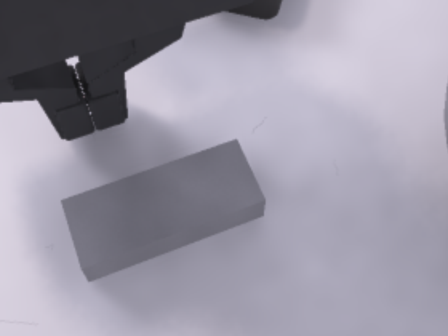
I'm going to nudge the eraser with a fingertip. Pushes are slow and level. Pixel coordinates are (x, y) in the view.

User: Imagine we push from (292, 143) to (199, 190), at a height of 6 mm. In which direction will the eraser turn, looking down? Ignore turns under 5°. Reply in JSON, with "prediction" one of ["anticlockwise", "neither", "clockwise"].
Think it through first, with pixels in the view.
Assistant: In the view, it goes mostly left.
The center of mass is at (165, 208).
The push's line passes through the center of mass.
Pushing left, through the center of mass, slides it with almost no turn.
Answer: {"prediction": "neither"}
